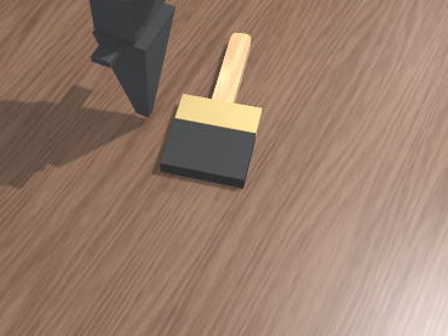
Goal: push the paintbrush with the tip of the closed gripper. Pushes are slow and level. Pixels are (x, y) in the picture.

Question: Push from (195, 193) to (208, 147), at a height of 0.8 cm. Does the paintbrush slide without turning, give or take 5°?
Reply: Yes.
